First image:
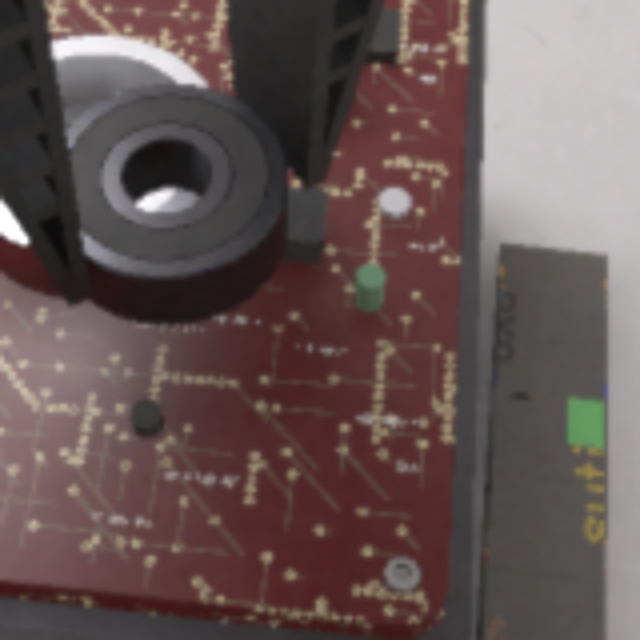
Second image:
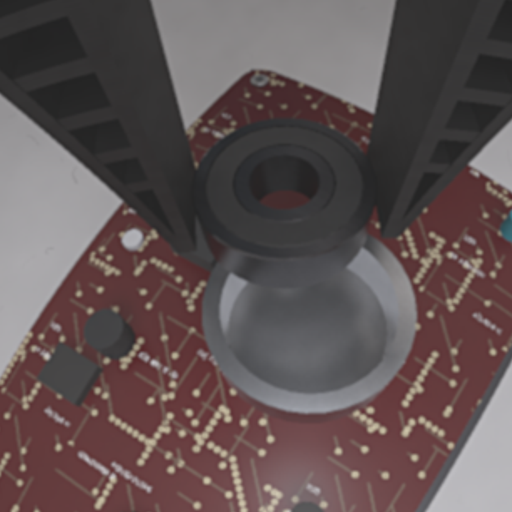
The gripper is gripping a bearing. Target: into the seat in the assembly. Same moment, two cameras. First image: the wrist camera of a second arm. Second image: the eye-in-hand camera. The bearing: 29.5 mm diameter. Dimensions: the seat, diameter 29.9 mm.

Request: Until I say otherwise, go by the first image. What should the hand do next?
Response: Move the bearing 9 mm left and 16 mm farther from the camera. Then push it straight in.
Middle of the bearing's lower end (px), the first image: (171, 225)
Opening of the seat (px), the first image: (87, 137)
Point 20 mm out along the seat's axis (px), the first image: (70, 36)
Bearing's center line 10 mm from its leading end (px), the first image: (166, 178)
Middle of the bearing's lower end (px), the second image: (285, 215)
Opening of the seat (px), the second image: (309, 307)
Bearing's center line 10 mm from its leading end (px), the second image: (284, 183)
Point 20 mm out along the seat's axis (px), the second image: (315, 251)
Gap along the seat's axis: 0 mm
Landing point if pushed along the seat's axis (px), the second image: (285, 215)
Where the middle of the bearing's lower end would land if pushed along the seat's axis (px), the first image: (171, 226)
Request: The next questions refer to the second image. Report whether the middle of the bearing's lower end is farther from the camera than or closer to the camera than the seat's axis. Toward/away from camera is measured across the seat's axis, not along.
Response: Farther
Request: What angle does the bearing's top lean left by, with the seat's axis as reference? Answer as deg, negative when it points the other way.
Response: 0
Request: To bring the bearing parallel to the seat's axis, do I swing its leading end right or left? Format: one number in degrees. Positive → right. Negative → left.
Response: 0
